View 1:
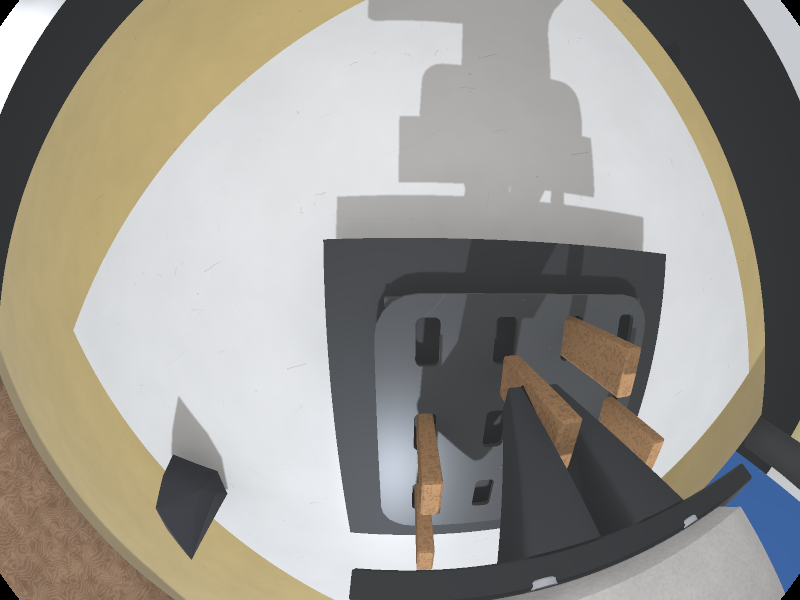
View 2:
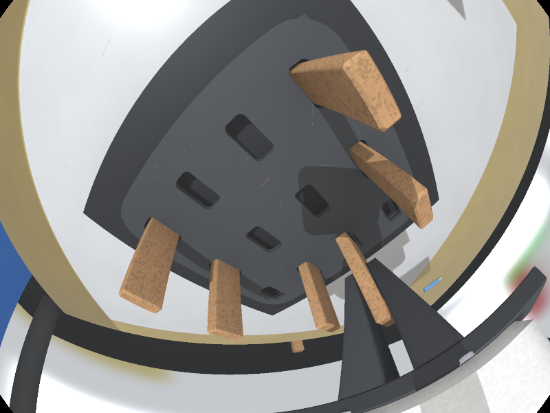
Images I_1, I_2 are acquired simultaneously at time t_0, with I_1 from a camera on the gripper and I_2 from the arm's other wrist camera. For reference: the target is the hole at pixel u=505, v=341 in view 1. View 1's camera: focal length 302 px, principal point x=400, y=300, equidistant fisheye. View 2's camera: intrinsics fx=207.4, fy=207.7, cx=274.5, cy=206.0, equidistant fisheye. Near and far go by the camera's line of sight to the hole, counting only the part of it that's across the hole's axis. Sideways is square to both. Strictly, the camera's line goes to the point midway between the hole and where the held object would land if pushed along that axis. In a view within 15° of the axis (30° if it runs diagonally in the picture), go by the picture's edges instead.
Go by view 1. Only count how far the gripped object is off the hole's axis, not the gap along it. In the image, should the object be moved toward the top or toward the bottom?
Top

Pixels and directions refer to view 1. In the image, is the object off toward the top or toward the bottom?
Bottom

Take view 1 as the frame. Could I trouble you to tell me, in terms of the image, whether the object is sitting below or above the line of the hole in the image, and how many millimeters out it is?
Below, 11.2 mm
